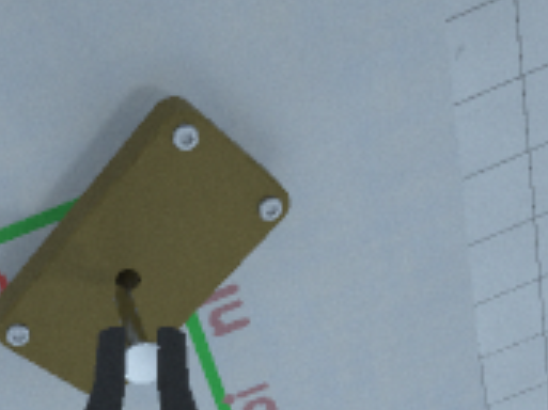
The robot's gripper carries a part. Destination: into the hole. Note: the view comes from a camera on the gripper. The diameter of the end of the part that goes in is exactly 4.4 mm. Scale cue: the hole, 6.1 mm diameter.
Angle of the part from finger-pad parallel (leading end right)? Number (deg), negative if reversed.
-10
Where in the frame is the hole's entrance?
(127,280)
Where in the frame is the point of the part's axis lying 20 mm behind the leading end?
(132,327)
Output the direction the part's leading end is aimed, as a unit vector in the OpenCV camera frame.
[-0.16, -0.52, 0.84]
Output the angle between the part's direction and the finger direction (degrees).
11°
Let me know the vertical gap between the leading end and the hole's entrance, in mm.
1.2 mm
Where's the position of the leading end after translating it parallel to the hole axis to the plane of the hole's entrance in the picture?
(118,282)
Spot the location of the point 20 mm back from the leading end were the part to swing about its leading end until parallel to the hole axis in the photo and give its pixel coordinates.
(132,327)
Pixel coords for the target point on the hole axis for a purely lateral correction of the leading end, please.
(128,282)
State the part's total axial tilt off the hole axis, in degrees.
0°
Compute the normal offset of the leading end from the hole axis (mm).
2.3 mm
